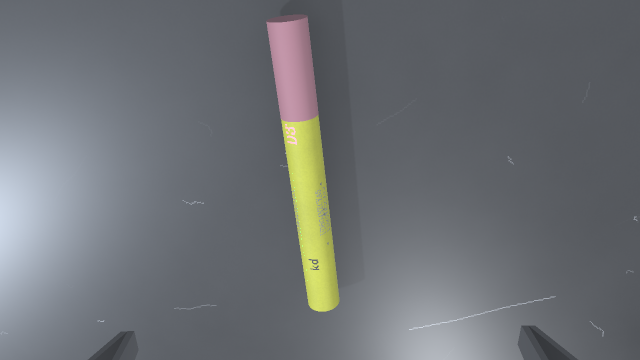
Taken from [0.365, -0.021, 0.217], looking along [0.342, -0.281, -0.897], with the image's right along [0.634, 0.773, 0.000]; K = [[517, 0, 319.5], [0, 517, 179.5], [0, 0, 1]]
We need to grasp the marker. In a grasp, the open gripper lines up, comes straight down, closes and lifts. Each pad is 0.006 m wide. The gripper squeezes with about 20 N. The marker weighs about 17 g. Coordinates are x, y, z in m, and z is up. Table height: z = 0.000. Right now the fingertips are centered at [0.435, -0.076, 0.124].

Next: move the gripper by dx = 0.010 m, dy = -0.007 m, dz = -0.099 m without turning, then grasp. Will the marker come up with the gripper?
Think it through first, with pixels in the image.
Open fingertips: [216, 192] and [433, 188]
Their height above the table: 0.025 m
Way in: clear.
Between the pads: nothing. They close 0.008 m short of it.
Answer: No

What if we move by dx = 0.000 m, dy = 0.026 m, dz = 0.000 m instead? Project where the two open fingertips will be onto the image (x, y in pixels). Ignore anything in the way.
[214, 284] and [622, 278]

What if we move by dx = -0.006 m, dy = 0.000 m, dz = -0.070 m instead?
[186, 189] and [442, 184]

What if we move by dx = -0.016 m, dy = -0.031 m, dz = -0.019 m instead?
[37, 310] and [365, 305]

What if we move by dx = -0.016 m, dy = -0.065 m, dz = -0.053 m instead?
[27, 294] and [282, 290]

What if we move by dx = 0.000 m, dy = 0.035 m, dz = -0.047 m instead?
[264, 172] and [568, 166]

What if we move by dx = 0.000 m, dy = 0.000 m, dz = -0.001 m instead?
[138, 336] and [517, 331]
